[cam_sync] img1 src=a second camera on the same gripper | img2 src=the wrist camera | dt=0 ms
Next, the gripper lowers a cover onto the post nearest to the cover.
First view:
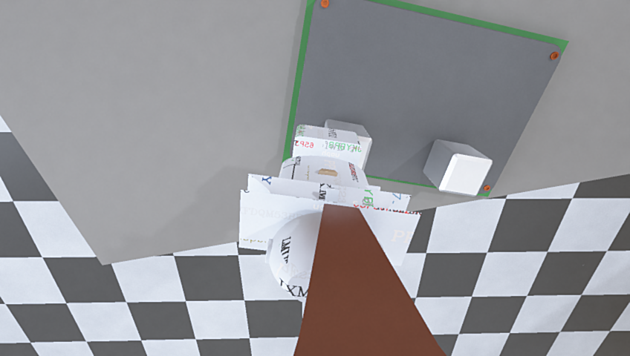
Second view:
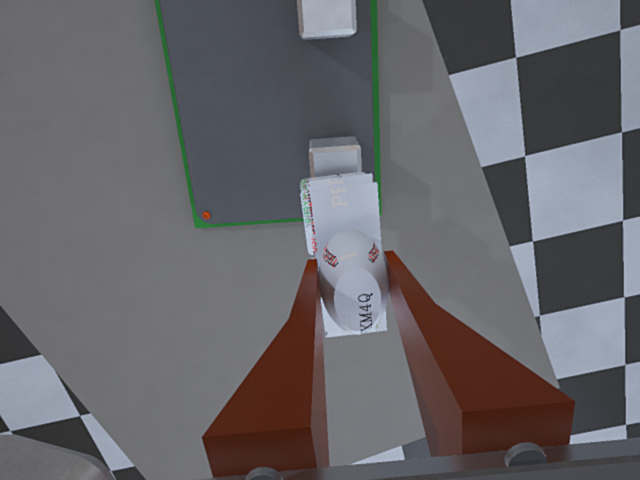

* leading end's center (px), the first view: (322, 155)
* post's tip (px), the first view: (346, 156)
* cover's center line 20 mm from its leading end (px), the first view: (323, 173)
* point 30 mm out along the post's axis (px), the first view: (355, 182)
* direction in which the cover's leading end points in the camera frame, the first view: [0.00, -0.46, 0.89]
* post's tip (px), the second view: (336, 173)
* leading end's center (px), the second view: (336, 206)
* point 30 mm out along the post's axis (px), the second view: (339, 191)
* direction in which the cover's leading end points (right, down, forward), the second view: [-0.04, -0.39, 0.92]
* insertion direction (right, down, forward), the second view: [-0.01, -0.36, 0.93]
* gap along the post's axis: 7.2 mm
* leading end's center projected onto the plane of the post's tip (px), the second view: (335, 201)
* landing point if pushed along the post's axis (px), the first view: (322, 150)
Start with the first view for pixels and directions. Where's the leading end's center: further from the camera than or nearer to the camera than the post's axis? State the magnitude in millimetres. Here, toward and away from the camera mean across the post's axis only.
6.7 mm nearer
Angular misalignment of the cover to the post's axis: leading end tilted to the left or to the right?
right
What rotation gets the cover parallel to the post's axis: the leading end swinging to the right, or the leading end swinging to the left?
left
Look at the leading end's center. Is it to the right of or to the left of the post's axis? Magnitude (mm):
11.5 mm left
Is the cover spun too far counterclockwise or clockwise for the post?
Counterclockwise
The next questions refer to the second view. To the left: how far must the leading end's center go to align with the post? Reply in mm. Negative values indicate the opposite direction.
-2.3
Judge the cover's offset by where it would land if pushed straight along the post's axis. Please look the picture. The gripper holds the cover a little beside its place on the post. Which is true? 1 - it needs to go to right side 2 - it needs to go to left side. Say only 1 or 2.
1
